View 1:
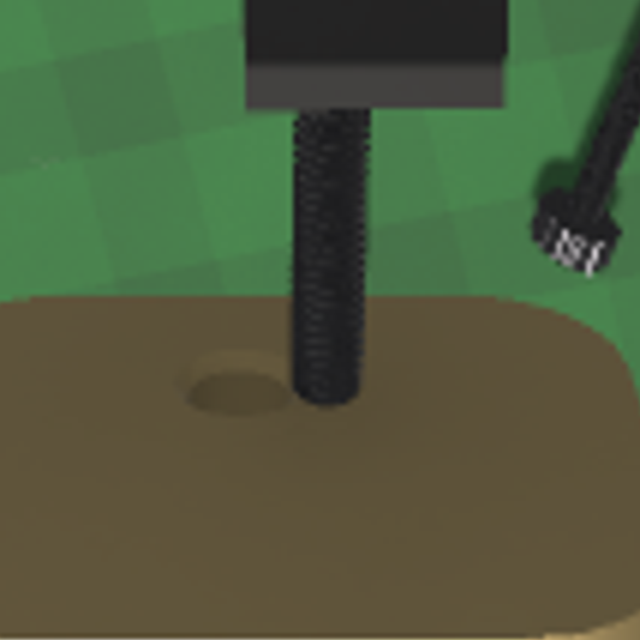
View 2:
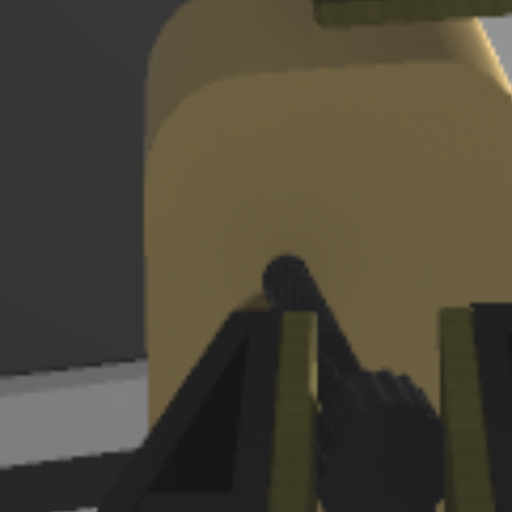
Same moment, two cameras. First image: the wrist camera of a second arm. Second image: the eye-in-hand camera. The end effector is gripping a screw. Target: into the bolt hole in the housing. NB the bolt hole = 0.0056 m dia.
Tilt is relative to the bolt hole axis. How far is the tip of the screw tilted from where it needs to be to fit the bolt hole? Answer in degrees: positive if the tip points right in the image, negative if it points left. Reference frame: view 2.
-11°

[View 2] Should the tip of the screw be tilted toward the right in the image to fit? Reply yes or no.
yes

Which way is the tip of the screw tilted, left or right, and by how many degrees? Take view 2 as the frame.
Left, 11 degrees

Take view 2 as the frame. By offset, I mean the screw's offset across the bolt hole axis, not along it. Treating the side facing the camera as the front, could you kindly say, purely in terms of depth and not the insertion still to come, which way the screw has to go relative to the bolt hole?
Toward the back

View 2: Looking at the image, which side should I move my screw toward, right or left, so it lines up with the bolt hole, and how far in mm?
Left, 1.6 mm

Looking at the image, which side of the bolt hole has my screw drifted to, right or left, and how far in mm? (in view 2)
Right, 1.6 mm
